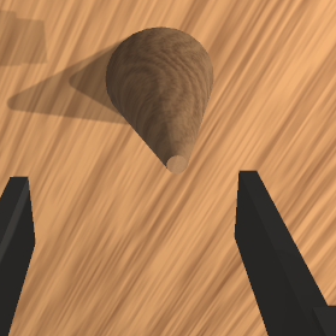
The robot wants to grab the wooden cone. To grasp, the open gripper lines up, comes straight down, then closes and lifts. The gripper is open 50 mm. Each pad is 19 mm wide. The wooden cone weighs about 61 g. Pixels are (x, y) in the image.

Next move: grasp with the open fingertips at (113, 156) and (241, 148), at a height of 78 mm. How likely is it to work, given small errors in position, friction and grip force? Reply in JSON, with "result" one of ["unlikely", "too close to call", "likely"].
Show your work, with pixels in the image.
Way in: clear.
The fingers overlap it by 9 mm from their tips.
Width at the pads: 12 mm
Once gripped, the pads press on it about 20° from head-on.
Weight: about 61 g
Center of mass: (163, 96), 0 mm horizontally from the middle of where it's gripped
The pads can hold that.
Answer: {"result": "likely"}
